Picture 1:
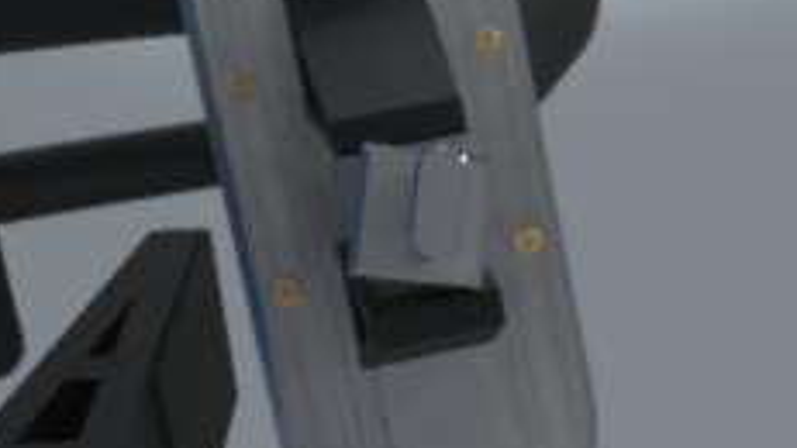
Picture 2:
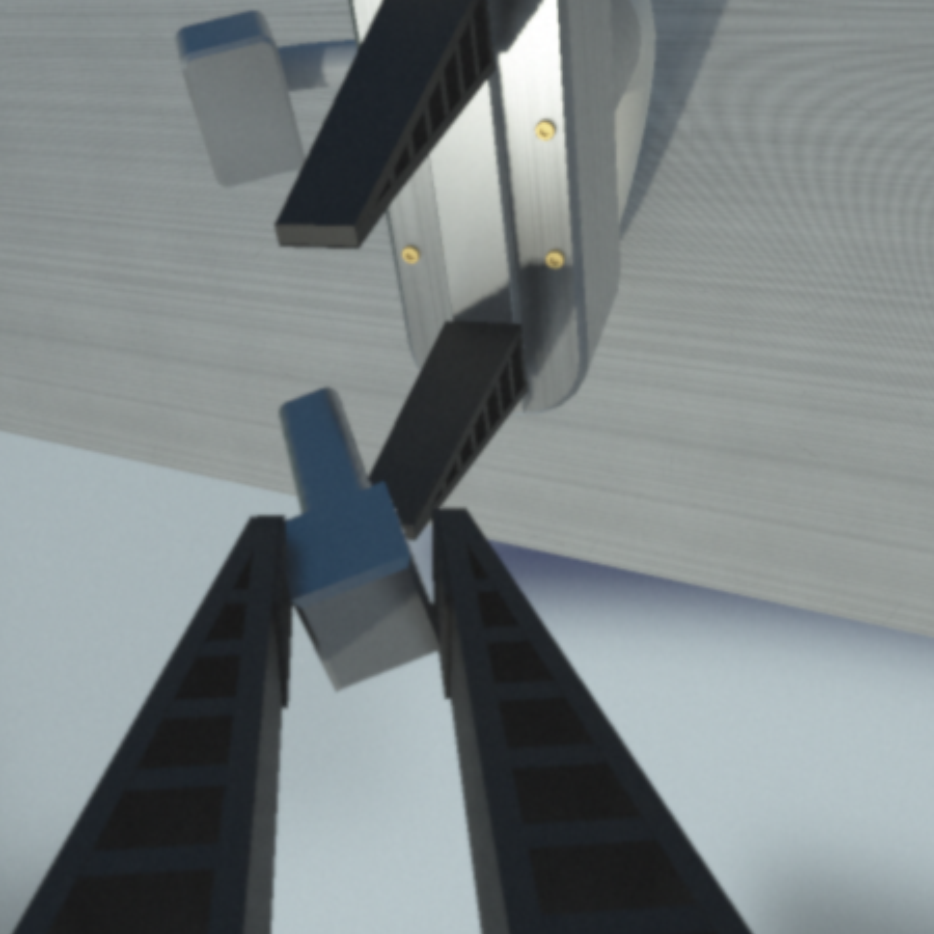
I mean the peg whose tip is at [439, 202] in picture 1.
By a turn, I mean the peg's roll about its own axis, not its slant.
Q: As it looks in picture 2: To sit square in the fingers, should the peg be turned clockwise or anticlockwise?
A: clockwise
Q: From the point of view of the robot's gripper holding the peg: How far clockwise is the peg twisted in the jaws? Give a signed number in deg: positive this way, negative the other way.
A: -18
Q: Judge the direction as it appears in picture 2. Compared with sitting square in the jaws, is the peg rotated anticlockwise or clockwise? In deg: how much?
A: anticlockwise, 18 deg
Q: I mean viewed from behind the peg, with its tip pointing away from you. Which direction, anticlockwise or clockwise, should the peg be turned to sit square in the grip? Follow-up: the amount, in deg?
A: clockwise, 18 deg
